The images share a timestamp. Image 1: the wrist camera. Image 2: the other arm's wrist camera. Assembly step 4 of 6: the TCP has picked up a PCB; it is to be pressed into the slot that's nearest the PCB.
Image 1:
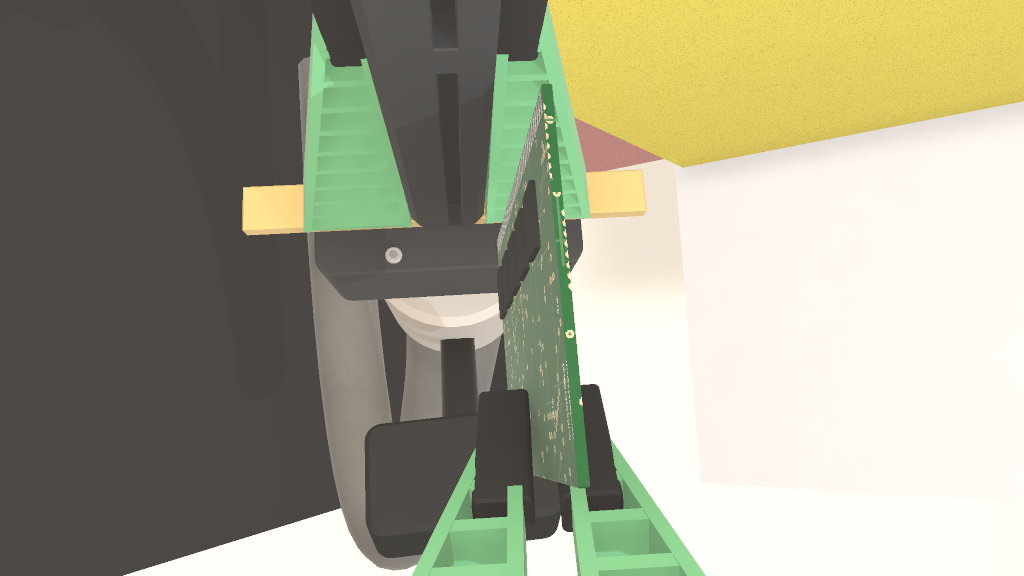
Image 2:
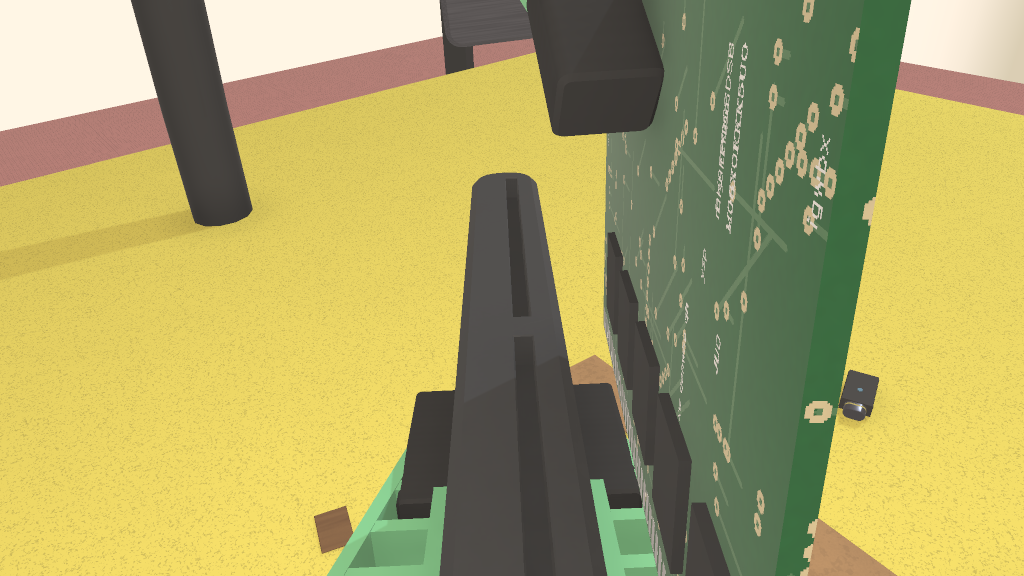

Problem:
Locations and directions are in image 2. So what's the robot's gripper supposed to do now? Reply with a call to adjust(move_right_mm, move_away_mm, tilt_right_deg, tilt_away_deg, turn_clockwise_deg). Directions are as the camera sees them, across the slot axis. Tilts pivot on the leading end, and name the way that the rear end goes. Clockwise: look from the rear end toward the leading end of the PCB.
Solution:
adjust(-12.8, -2.1, 0, -2, -2)
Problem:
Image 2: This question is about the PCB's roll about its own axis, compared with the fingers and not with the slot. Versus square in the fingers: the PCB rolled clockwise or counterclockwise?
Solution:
clockwise
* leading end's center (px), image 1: (516, 183)
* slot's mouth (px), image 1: (452, 171)
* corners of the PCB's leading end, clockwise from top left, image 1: (539, 89), (550, 89), (503, 238), (497, 238)
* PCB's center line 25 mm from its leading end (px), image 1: (526, 303)
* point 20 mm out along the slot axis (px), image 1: (458, 267)
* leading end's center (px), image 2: (644, 481)
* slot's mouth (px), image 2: (536, 509)
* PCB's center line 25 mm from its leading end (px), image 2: (653, 289)
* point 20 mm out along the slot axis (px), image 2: (531, 369)
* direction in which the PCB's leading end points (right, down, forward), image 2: [0.04, 0.91, 0.41]
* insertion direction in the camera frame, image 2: [0.04, 0.90, 0.44]
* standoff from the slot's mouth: 3.3 mm
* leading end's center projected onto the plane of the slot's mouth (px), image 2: (642, 502)
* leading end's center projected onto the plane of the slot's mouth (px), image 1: (515, 168)
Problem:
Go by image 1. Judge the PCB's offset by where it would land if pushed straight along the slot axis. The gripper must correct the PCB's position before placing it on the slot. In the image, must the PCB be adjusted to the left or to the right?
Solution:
To the left
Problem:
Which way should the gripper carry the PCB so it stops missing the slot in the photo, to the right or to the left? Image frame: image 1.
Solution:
It should carry it to the left.
